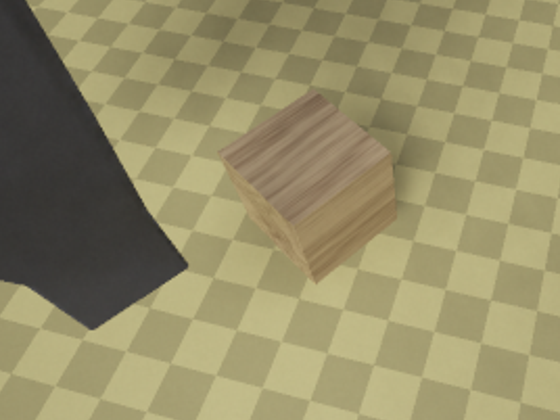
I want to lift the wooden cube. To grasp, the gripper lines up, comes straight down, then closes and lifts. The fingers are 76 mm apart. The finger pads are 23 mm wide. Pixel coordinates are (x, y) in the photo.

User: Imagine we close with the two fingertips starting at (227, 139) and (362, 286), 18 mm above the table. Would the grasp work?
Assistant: Yes
